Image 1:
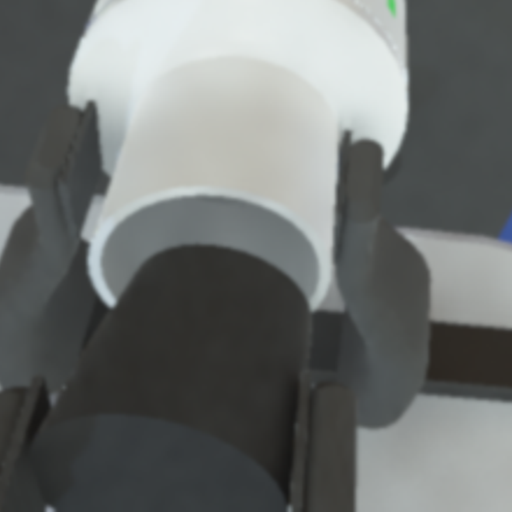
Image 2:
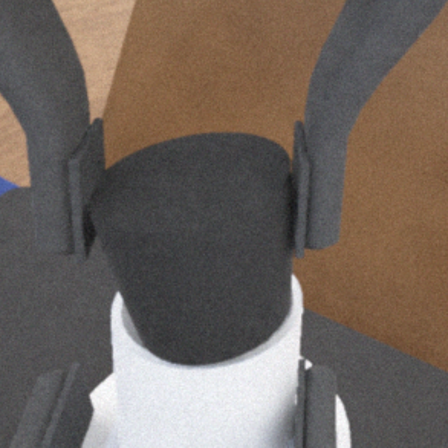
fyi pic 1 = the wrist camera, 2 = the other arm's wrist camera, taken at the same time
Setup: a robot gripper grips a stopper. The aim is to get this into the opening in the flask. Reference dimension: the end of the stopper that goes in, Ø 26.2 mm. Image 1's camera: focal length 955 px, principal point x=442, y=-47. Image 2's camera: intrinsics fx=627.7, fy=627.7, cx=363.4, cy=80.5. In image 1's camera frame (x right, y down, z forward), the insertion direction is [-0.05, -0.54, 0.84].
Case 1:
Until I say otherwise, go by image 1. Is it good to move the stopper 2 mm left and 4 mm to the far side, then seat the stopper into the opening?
No. That move goes the wrong way. Tilt the stopper's back end 9 degrees right, pivoting on its leading end. Shift the stopper 2 mm left and 4 mm to the near side. Then push it straight in.
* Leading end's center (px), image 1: x=221, y=306
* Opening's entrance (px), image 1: x=211, y=271
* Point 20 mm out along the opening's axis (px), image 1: x=183, y=424
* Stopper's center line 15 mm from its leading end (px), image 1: x=182, y=419
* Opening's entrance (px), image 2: x=210, y=299
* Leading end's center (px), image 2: x=216, y=307
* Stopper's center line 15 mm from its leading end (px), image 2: x=201, y=224
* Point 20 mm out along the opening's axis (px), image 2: x=211, y=189
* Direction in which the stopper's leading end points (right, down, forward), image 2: [0.06, 0.93, 0.36]
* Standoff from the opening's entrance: 2 mm
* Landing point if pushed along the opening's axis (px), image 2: x=216, y=317
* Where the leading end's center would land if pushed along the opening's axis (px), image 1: x=224, y=294
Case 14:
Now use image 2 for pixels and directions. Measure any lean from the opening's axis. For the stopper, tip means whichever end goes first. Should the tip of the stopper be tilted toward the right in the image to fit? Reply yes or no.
no
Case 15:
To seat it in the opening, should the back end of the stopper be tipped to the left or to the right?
right
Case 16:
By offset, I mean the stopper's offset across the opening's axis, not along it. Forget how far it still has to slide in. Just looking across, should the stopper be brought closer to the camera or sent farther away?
farther away
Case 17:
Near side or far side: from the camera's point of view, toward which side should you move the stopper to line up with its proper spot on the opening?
Far side
